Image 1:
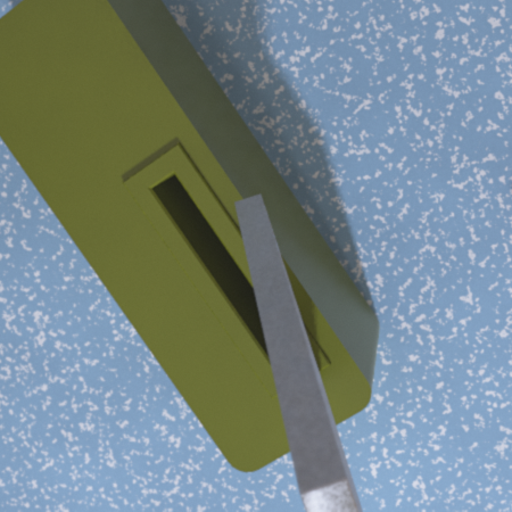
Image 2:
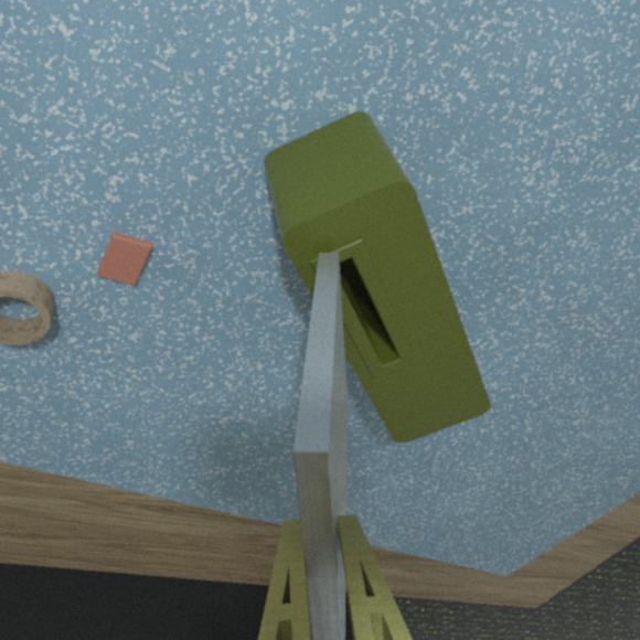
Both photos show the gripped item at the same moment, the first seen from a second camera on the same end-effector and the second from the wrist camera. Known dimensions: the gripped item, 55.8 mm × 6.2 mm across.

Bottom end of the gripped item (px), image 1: (281, 298)
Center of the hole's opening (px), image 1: (226, 273)
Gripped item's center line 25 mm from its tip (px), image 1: (298, 358)
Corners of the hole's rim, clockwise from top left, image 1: (150, 188), (173, 173), (300, 358), (277, 371)
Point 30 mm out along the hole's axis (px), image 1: (195, 311)
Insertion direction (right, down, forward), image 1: [0.15, -0.17, 0.97]
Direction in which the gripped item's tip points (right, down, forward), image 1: [-0.15, -0.38, 0.91]
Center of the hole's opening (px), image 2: (368, 316)
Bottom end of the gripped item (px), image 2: (333, 329)
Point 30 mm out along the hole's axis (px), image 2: (393, 383)
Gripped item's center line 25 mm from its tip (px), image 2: (331, 371)
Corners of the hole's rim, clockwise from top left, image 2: (331, 267), (351, 258), (400, 359), (382, 366)
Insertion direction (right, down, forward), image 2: [-0.12, -0.60, 0.79]
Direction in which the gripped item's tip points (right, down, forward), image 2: [0.13, -0.37, 0.92]
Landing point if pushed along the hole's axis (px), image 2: (327, 309)
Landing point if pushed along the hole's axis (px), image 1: (287, 286)
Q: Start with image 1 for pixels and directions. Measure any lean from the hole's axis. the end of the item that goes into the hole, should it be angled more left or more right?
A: right
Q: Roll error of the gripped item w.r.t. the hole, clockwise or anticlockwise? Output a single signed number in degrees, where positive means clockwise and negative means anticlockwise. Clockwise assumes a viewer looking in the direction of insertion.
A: +19
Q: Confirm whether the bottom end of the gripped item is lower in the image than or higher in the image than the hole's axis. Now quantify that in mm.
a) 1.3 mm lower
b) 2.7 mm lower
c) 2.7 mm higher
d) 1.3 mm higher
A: b
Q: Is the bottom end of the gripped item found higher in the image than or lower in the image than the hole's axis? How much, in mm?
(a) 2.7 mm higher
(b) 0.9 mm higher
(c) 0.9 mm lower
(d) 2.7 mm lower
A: d
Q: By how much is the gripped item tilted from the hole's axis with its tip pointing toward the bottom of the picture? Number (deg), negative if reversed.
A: -12
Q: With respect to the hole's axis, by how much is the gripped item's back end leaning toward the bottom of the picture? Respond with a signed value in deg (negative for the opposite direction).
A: +12
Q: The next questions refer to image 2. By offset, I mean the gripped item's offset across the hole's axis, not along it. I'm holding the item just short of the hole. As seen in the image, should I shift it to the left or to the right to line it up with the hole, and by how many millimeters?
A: To the right, 12.6 mm
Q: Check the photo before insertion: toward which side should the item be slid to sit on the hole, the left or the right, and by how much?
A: The right, 12.6 mm
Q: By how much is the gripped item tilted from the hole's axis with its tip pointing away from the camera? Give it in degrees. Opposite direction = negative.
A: +19
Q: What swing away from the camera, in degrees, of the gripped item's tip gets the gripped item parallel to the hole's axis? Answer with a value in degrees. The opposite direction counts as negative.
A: -19
